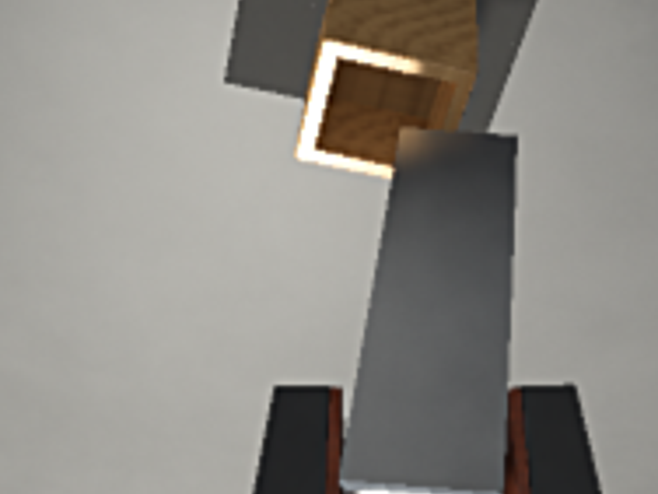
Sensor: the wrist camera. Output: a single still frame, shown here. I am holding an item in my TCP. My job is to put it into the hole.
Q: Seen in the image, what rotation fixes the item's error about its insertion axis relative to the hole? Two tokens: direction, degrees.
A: clockwise 13.9

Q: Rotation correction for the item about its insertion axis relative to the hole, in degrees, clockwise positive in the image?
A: +13.9

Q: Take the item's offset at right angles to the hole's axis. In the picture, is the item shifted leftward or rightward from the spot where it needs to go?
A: It's shifted rightward.

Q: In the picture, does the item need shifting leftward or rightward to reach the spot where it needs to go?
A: It needs shifting leftward.

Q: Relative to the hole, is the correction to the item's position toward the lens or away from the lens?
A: Toward the lens

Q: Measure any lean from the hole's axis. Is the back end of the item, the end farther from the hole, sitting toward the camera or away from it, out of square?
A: Toward the camera

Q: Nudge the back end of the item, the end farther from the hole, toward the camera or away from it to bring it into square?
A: Away from it

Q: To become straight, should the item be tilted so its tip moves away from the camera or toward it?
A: It should be tilted so its tip moves toward the camera.

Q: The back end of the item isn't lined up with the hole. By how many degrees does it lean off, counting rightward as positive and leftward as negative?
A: -3.4°
